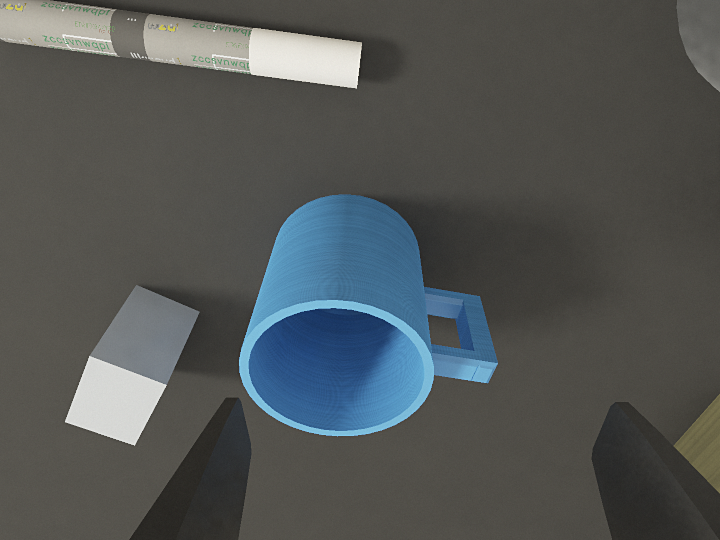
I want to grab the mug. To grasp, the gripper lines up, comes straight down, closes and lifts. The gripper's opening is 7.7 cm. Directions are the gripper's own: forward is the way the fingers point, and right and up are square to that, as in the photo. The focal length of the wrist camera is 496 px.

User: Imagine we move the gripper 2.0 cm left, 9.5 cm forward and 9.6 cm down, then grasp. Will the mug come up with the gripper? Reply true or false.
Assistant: false
